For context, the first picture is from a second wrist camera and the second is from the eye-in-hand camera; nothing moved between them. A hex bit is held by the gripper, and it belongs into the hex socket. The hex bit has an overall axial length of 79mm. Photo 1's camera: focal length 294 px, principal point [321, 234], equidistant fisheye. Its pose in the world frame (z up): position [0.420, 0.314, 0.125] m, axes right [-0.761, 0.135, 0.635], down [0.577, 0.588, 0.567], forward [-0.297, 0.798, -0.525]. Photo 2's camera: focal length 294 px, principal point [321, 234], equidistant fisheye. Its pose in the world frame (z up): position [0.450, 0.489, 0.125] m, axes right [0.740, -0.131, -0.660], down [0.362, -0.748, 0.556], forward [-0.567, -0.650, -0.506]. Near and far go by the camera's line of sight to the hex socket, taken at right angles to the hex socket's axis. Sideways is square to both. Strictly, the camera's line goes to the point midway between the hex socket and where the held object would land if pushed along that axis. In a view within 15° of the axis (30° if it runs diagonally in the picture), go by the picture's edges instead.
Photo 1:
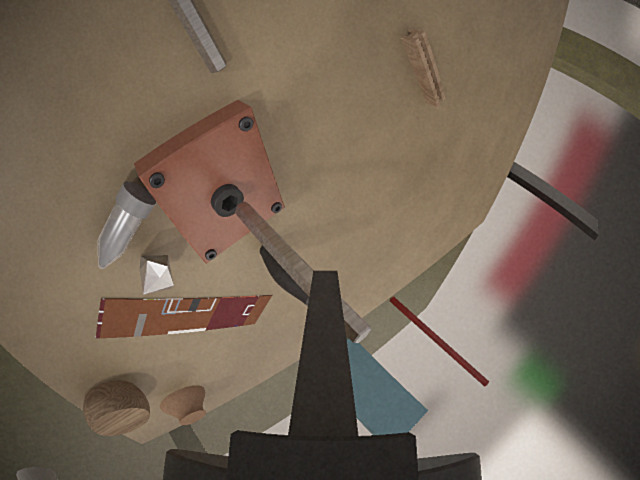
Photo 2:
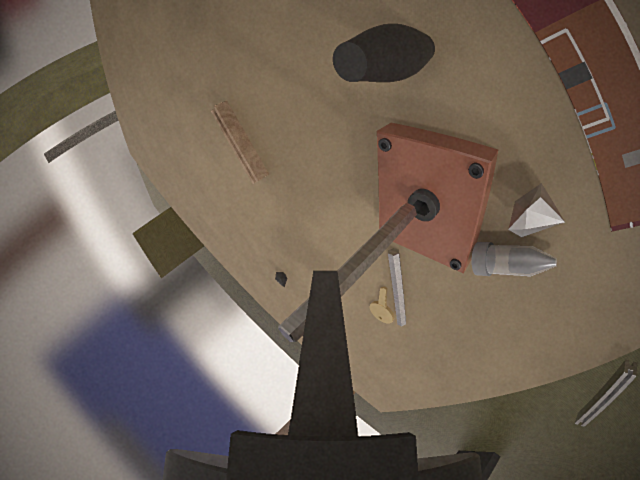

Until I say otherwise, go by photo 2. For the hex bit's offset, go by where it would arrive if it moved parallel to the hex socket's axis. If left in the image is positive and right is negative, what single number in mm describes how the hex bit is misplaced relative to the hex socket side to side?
+3 mm
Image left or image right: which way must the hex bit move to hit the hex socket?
Image right
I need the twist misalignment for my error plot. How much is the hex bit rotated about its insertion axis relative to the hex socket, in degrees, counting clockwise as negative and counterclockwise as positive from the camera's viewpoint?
-10°
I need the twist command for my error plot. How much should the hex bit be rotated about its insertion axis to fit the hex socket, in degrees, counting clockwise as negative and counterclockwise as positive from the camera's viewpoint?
10°
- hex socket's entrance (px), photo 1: [229, 203]
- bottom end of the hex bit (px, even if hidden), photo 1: [242, 208]
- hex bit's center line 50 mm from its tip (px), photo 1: [308, 279]
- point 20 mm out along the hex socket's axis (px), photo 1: [250, 226]
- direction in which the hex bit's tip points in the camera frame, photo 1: [-0.63, -0.57, 0.53]
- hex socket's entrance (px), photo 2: [421, 208]
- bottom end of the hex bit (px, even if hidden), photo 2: [409, 209]
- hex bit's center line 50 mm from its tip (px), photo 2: [342, 279]
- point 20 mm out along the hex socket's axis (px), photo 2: [400, 231]
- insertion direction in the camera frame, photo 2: [0.66, -0.56, 0.51]
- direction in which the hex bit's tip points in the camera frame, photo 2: [0.66, -0.56, 0.51]
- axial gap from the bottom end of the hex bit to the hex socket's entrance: 0.006 m
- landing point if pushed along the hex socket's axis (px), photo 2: [415, 203]
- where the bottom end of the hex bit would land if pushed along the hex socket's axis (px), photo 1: [236, 201]
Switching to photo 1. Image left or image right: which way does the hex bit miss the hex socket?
Image right
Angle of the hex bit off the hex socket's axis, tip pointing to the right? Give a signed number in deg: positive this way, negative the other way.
0
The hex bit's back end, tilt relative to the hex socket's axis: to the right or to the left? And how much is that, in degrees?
0°
